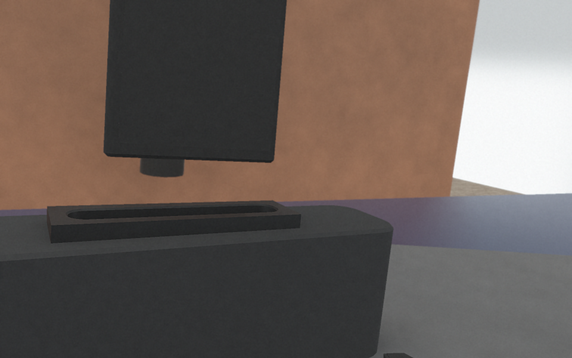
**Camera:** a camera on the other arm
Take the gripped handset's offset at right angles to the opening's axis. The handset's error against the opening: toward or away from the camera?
Away
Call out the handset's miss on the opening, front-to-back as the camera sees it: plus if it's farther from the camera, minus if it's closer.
+17.1 mm
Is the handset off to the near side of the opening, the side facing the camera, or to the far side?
far
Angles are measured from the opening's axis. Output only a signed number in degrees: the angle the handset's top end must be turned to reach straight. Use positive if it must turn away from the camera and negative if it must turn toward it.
-4
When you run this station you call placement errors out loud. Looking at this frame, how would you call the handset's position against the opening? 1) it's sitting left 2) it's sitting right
2
